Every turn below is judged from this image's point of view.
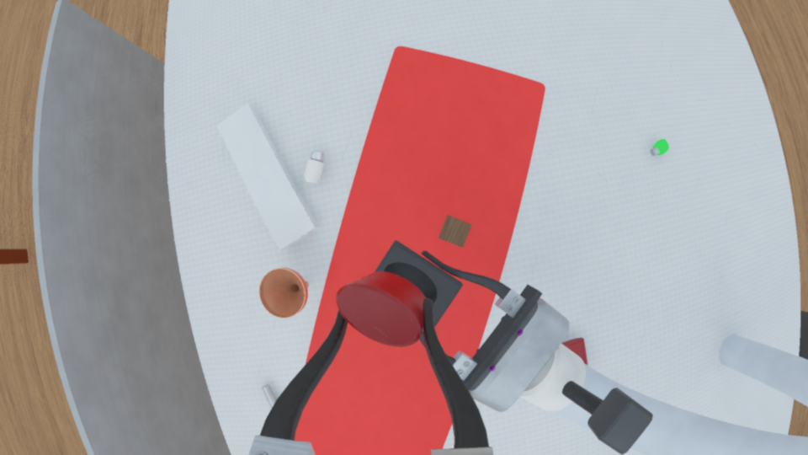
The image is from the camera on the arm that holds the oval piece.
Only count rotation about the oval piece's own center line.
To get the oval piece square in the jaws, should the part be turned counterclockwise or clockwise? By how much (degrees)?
counterclockwise, 28°
